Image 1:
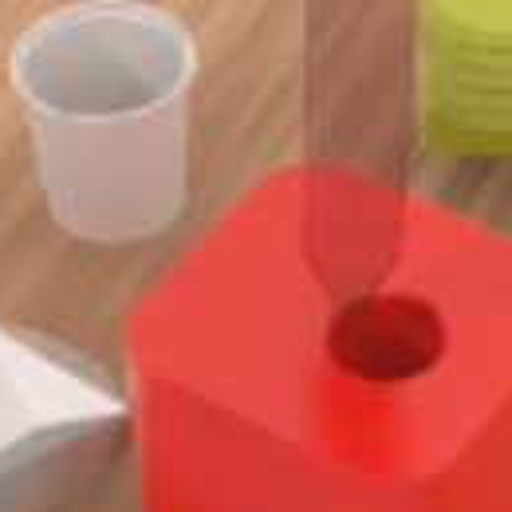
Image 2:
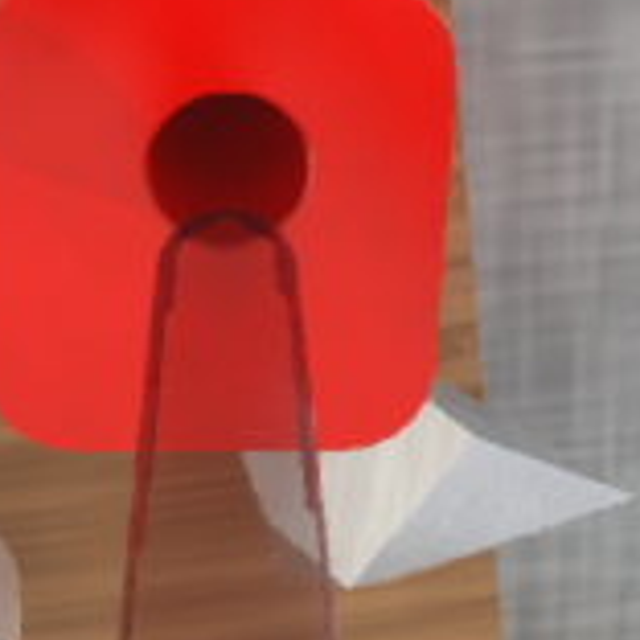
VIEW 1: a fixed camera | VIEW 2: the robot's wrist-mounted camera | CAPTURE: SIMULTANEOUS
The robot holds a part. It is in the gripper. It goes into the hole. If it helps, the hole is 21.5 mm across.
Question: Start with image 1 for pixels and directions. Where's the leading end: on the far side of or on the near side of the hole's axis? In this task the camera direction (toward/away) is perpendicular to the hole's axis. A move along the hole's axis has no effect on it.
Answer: Far side

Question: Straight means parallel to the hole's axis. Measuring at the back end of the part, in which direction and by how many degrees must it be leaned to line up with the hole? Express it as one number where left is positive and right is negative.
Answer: +3°

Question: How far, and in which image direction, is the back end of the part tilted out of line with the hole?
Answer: 3° to the right

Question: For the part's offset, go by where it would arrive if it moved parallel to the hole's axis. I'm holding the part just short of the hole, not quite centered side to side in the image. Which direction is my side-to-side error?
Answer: Leftward.

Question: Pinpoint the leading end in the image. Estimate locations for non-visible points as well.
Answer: (349, 311)

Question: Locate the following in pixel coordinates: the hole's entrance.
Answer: (386, 335)

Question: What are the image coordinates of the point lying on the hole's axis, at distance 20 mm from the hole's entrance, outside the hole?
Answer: (385, 255)

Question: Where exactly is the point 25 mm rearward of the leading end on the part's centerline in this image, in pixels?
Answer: (353, 207)

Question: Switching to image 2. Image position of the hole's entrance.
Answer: (228, 171)

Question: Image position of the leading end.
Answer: (226, 231)

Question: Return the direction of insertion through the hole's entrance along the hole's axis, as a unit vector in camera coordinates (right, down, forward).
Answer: [-0.10, -0.28, 0.96]

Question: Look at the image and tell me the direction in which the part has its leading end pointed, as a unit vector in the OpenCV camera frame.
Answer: [-0.06, -0.25, 0.97]

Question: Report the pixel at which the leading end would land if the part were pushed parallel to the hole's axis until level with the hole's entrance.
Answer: (226, 226)

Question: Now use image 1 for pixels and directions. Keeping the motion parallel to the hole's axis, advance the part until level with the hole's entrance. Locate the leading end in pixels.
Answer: (349, 317)
